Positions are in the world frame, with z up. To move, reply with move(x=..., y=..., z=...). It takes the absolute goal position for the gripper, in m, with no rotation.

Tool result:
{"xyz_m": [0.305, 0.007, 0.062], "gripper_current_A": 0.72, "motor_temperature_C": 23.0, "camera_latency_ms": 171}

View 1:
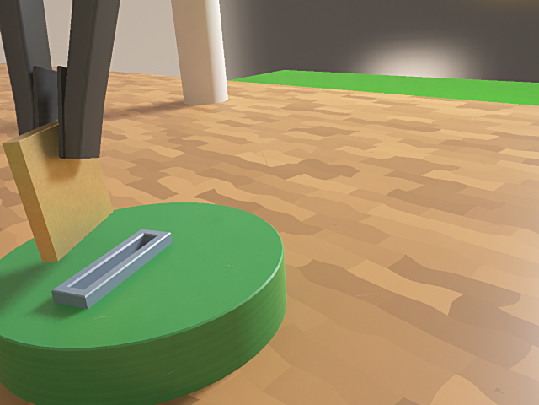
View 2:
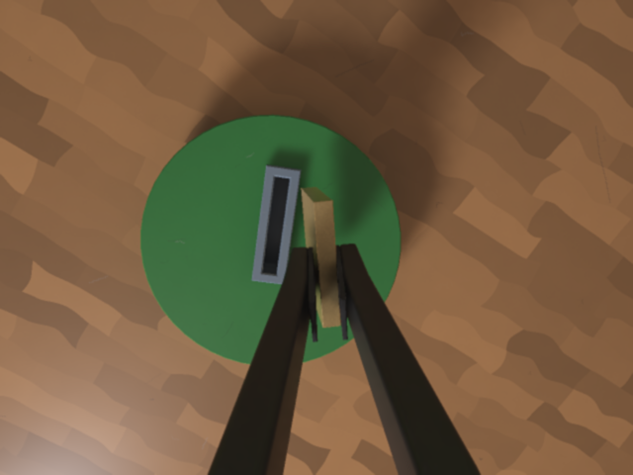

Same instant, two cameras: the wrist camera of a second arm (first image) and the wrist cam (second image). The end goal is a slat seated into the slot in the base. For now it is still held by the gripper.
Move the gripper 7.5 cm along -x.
move(x=0.230, y=0.007, z=0.062)
